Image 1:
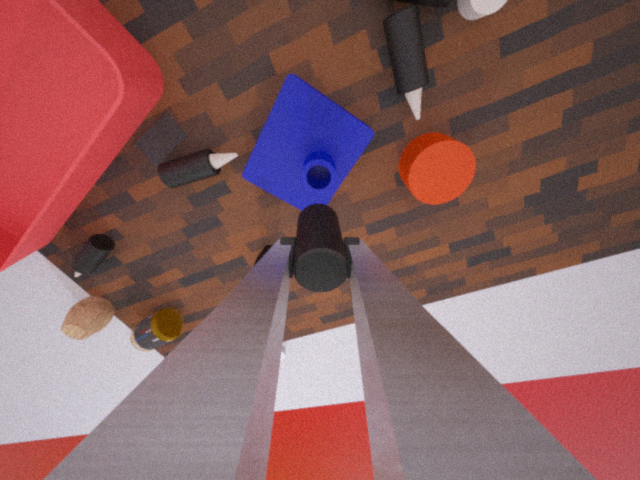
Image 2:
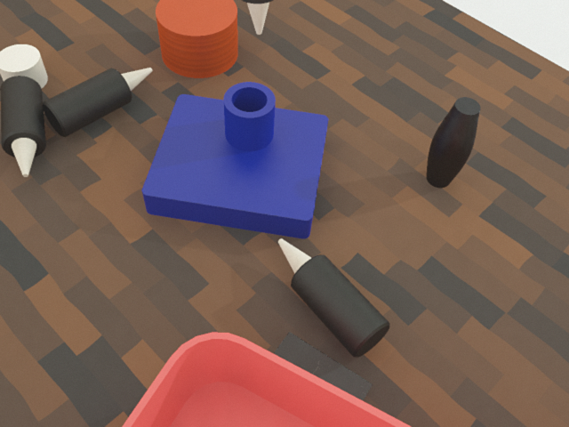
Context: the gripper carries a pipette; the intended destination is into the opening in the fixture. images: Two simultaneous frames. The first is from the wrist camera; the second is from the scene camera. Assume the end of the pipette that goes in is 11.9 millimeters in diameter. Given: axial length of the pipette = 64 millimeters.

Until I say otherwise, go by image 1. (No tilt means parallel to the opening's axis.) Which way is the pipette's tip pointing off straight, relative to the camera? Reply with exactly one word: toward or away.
away
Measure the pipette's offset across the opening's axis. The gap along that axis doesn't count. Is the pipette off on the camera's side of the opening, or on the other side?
the other side
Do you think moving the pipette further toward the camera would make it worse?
No
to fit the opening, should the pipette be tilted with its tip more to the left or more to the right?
right
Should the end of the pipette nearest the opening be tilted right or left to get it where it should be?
right
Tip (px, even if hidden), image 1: (317, 206)
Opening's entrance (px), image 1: (318, 177)
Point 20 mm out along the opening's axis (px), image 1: (318, 187)
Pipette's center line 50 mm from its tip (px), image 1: (320, 253)
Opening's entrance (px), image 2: (249, 99)
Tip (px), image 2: (259, 32)
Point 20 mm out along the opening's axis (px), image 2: (249, 67)
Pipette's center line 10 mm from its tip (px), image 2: (258, 12)
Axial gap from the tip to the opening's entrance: 38 mm
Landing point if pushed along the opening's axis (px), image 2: (257, 97)
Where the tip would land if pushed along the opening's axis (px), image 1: (318, 183)
